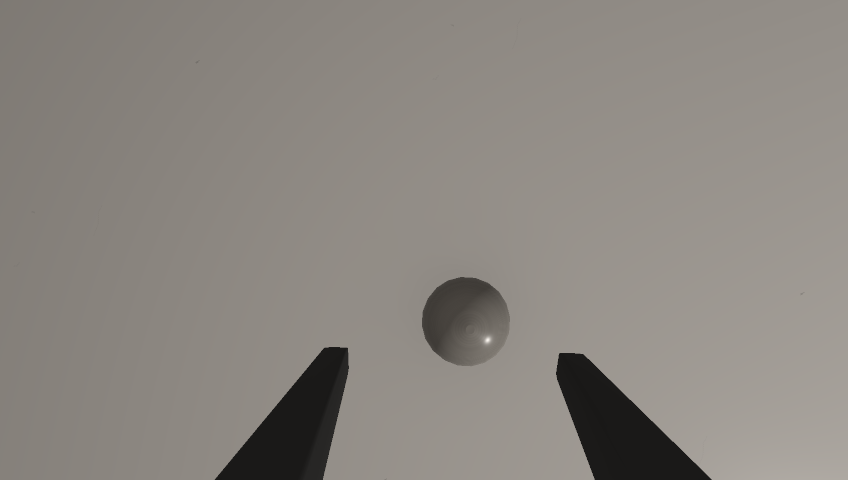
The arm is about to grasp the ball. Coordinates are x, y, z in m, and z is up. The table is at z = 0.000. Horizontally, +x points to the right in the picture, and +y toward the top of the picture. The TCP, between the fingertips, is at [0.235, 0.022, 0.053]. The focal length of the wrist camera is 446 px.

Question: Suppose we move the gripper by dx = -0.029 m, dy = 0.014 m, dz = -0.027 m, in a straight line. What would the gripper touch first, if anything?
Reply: The ball

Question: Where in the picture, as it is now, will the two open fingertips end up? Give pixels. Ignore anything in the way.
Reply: [281, 300] and [455, 305]
